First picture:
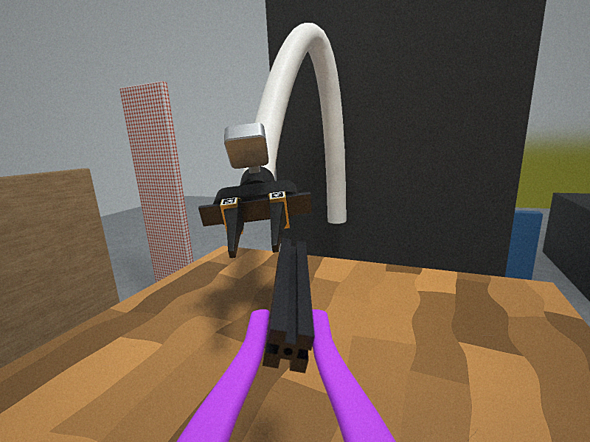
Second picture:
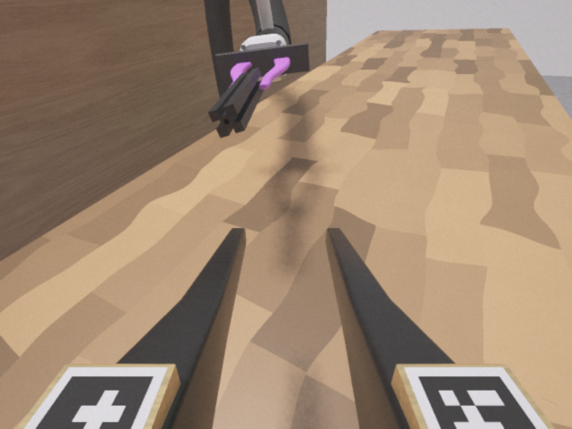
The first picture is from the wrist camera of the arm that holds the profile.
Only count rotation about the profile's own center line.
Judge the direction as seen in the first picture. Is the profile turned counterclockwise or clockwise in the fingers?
Clockwise
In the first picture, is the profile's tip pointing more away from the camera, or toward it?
Away
